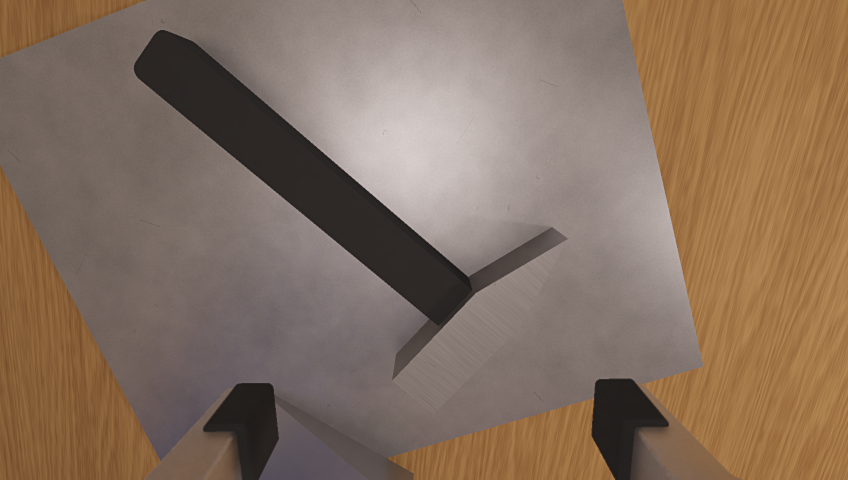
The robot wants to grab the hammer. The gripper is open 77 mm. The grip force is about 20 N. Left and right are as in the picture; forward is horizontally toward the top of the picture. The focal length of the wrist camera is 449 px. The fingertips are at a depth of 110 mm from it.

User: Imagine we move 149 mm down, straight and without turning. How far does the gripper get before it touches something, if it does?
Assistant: About 133 mm

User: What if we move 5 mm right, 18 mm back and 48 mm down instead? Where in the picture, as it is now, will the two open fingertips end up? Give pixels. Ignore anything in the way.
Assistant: (339, 376) and (554, 374)

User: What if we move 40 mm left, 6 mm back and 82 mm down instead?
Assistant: (248, 309) and (428, 306)

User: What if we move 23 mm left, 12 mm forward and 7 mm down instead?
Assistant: (192, 352) and (494, 348)

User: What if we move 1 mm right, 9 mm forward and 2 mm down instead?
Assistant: (281, 373) and (596, 369)

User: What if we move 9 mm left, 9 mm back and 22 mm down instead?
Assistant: (274, 395) and (534, 391)

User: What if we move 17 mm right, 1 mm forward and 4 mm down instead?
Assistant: (349, 400) and (656, 396)

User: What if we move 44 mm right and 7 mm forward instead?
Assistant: (458, 388) and (781, 384)
